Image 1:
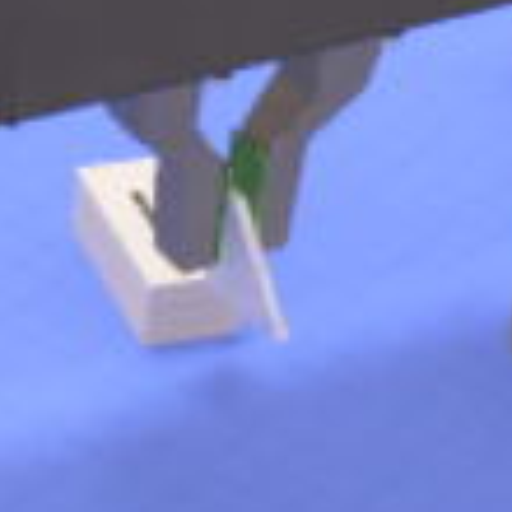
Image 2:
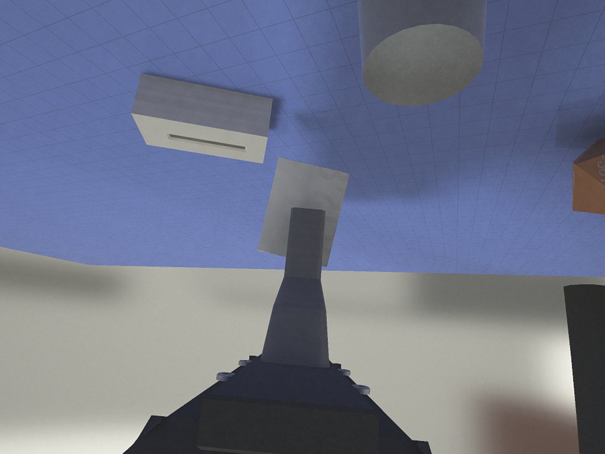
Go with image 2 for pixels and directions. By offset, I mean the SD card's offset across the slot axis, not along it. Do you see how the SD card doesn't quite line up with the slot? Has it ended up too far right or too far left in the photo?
It's ended up too far right.
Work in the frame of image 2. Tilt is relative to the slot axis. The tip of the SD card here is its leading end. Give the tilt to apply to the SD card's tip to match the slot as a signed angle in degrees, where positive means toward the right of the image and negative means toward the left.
-5°
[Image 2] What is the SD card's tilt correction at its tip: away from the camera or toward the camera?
The tip needs 20° away from the camera.
